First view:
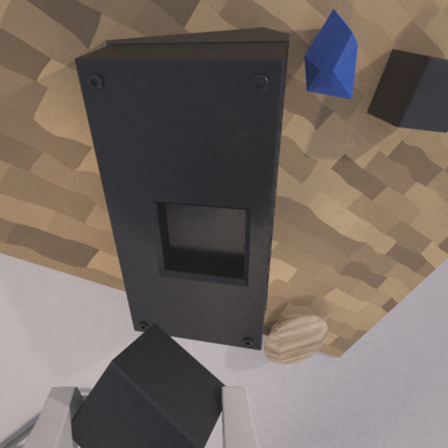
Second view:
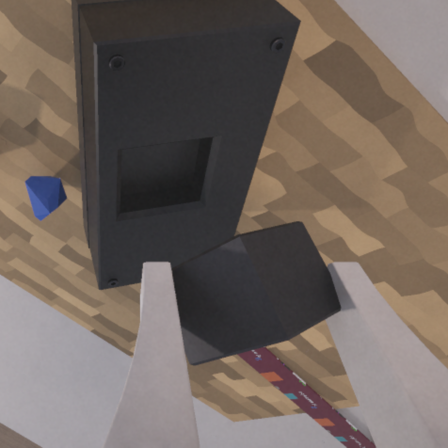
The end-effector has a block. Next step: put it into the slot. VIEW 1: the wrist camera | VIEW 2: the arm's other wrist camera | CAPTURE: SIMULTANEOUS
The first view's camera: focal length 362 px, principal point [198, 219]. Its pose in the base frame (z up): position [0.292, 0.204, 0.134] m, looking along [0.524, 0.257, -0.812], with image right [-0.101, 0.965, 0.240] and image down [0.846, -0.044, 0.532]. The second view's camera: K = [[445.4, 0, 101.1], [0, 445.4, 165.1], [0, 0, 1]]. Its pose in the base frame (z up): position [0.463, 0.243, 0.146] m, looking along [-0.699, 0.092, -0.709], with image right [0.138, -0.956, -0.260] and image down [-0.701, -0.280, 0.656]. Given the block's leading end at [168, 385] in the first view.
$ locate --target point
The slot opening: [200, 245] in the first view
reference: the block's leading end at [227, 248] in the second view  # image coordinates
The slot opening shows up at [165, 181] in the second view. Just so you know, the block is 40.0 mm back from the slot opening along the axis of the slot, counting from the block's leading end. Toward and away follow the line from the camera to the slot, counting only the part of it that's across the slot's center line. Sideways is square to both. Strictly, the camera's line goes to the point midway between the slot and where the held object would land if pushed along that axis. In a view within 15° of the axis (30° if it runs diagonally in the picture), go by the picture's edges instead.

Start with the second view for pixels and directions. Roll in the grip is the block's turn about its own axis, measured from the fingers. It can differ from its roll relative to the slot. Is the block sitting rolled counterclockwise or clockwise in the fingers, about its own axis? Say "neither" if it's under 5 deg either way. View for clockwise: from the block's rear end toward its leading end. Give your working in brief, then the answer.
Across its leading end, its midline runs from [191, 265] to [270, 227]
Square in the fingers, that would run from [215, 258] to [243, 235]
So it's rolled about 36° clockwise
Final answer: clockwise
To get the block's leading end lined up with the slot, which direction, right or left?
left
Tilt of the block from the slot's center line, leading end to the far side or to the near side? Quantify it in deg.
25 deg to the near side
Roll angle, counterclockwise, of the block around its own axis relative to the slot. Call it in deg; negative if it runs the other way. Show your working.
Across its leading end, its midline runs from [191, 265] to [270, 227]
Matched to the slot, that would run from [210, 259] to [249, 233]
So it's rolled about 29° clockwise
Final answer: -29
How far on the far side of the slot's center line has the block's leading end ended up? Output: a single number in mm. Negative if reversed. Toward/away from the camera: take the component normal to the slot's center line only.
-15.0
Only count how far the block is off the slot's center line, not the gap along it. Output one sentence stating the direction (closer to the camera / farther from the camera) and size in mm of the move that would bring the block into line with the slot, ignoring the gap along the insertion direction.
Move it 15.0 mm farther from the camera.
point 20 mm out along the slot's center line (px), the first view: [185, 288]
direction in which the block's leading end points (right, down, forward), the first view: [0.37, -0.15, 0.92]
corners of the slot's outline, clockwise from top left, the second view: [123, 153], [215, 140], [201, 204], [121, 217]
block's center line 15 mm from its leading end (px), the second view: [257, 312]
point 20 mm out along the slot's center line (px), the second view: [186, 228]
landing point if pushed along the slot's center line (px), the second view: [173, 140]
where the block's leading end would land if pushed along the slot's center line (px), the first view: [200, 282]
